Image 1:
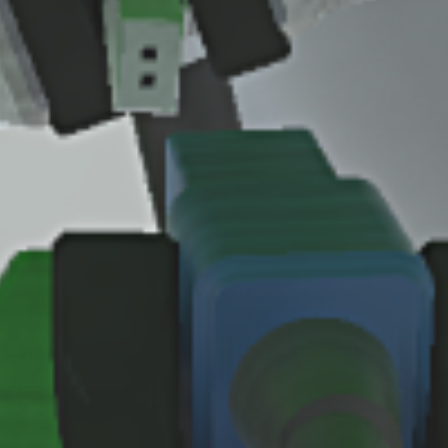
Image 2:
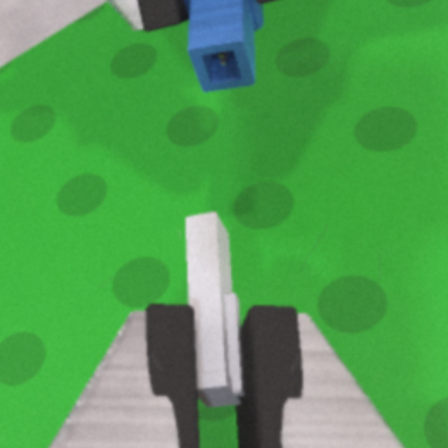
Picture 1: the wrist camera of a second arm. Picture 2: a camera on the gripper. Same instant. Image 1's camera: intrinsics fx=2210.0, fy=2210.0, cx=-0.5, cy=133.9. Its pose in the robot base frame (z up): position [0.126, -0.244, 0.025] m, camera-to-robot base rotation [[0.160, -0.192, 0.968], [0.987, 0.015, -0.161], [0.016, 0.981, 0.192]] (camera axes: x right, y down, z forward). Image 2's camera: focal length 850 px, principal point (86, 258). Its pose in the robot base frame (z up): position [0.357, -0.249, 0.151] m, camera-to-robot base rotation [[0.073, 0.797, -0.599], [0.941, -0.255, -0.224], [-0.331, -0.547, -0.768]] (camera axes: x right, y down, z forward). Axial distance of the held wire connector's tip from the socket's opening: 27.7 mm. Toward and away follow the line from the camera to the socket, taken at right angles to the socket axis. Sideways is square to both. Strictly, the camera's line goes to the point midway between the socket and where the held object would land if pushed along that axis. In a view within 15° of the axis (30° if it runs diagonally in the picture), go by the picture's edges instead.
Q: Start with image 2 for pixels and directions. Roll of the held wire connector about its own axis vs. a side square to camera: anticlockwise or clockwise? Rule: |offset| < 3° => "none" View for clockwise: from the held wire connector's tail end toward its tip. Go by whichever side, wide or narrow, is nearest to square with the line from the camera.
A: Anticlockwise

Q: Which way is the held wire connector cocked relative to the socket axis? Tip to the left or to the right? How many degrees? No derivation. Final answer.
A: 4° left

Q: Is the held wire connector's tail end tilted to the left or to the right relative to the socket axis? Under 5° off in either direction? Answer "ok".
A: ok

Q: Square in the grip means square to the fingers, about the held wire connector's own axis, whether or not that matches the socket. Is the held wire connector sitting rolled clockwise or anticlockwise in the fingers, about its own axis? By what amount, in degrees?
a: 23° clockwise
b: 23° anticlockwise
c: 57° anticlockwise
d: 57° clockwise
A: b

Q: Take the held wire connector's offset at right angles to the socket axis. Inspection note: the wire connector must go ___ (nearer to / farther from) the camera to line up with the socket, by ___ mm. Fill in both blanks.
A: Nearer to, 1.5 mm

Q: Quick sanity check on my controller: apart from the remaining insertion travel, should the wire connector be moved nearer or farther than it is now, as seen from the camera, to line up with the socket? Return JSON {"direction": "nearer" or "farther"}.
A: {"direction": "nearer"}

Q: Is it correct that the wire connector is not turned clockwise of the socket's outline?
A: Yes
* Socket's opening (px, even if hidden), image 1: (238, 220)
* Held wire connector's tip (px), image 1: (148, 67)
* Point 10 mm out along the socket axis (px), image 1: (214, 164)
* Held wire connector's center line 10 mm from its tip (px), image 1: (142, 27)
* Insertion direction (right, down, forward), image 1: [0.05, 0.32, -0.95]
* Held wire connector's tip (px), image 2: (207, 224)
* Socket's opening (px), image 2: (222, 67)
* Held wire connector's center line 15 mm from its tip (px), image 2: (212, 318)
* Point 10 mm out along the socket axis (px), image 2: (221, 119)
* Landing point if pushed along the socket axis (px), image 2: (210, 73)
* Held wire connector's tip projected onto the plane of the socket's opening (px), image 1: (203, 204)

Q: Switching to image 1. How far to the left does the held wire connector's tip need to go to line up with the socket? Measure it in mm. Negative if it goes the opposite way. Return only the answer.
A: -1.6
